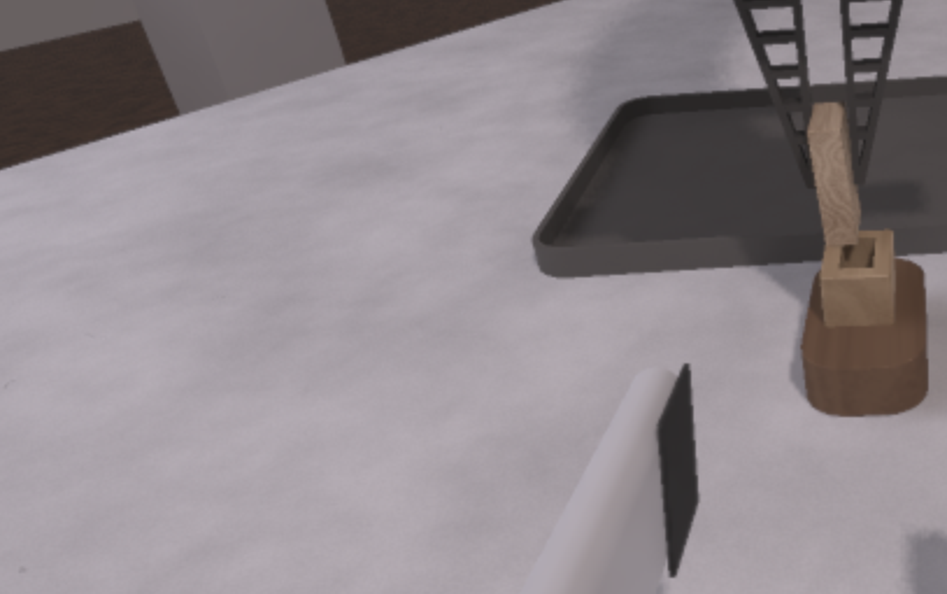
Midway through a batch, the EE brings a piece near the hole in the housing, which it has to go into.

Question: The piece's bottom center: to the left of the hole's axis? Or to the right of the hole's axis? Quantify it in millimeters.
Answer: left, 3.4 mm

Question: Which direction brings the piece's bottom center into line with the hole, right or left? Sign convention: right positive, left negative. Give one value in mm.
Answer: 3.4

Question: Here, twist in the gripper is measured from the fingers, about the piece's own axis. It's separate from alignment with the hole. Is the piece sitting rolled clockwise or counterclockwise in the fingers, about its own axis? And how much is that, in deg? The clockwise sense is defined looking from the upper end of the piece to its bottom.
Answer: clockwise, 6°

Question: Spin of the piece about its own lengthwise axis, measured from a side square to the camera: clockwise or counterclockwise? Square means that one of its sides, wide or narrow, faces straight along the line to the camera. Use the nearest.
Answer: clockwise

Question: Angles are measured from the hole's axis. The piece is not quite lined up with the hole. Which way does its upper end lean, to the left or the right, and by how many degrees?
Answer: To the left, 3°

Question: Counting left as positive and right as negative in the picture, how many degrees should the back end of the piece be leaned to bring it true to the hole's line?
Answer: -3°

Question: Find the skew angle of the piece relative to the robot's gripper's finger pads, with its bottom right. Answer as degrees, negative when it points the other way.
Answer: 3

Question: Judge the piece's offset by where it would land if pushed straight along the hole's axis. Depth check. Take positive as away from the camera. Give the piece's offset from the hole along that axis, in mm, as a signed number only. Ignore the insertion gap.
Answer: +12.4

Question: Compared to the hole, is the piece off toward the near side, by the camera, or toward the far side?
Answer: Toward the far side, 12.4 mm.

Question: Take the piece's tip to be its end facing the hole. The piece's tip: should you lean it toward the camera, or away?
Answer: toward

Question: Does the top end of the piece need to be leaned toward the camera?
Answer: No

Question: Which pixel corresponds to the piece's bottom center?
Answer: (844, 229)

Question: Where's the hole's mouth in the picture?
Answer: (857, 252)

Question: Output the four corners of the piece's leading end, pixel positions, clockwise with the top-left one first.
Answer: (831, 215), (860, 213), (857, 245), (826, 247)

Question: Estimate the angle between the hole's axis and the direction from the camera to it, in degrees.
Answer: 62°

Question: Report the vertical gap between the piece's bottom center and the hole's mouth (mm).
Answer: 1.4 mm

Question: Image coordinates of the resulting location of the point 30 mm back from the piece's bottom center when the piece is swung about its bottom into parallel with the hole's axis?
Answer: (835, 134)

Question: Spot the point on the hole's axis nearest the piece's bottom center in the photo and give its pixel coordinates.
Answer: (857, 248)

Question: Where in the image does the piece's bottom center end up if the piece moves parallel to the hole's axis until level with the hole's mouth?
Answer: (844, 234)
